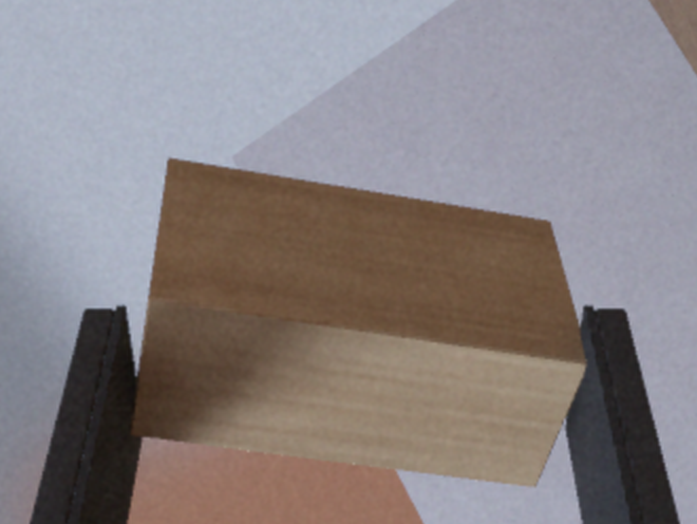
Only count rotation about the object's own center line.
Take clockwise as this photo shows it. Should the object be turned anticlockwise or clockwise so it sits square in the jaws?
anticlockwise
